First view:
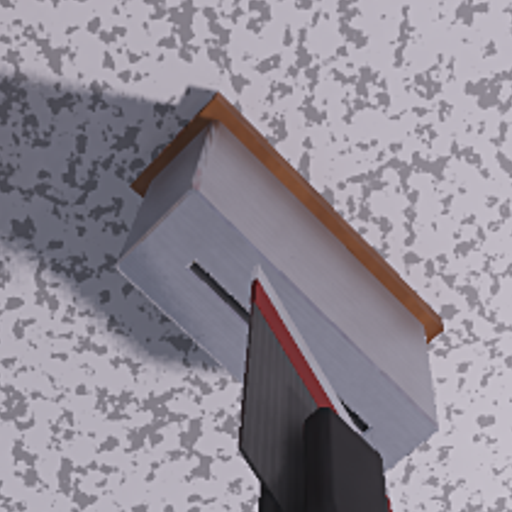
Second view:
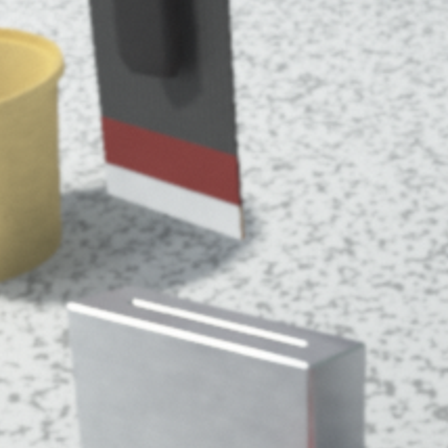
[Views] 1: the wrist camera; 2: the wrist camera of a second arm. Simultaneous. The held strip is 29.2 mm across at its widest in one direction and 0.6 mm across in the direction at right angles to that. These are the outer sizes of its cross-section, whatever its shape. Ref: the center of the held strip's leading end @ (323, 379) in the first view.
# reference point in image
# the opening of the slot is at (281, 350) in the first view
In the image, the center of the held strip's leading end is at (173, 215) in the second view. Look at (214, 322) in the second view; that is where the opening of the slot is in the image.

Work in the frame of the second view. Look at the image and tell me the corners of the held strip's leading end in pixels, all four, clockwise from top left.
(110, 194), (114, 193), (241, 237), (237, 238)
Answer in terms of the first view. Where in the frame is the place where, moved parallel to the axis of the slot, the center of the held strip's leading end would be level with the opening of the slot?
(325, 320)
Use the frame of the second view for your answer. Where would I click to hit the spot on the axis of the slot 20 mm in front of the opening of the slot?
(207, 174)
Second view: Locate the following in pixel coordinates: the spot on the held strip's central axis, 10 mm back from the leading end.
(166, 135)
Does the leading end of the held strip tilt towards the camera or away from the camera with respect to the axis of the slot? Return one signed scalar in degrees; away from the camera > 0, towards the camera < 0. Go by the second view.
1
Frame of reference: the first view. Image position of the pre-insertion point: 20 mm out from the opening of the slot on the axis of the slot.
(274, 431)
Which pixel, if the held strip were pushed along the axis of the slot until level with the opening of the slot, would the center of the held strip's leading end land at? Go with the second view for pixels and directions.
(180, 331)
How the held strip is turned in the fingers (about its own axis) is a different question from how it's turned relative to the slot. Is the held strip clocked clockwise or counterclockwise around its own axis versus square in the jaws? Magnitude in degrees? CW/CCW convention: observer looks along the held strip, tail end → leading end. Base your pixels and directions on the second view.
15° clockwise
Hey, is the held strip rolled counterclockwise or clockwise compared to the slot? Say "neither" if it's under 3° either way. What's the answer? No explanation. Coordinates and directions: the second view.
clockwise
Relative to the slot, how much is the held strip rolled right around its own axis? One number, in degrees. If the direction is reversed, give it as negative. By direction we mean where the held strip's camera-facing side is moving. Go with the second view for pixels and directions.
-15
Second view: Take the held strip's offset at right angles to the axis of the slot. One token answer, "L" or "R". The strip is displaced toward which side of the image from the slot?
L
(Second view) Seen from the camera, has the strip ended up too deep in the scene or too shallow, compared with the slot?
Too shallow
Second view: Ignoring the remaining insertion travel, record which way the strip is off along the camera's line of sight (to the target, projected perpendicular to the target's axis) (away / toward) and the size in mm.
Toward, 4.5 mm
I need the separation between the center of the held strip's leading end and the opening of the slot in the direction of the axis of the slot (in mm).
15.6
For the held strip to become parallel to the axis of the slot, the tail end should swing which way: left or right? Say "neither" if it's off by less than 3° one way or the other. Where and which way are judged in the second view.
neither
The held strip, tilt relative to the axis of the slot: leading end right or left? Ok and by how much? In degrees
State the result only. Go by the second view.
1° right
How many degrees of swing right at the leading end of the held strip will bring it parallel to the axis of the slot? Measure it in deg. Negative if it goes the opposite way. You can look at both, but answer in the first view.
1
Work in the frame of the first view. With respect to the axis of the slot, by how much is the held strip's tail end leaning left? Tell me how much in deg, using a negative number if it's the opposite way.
-1
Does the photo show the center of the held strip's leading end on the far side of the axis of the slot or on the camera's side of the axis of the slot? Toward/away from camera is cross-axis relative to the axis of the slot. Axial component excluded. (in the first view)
camera's side
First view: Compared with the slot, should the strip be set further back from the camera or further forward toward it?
Further back
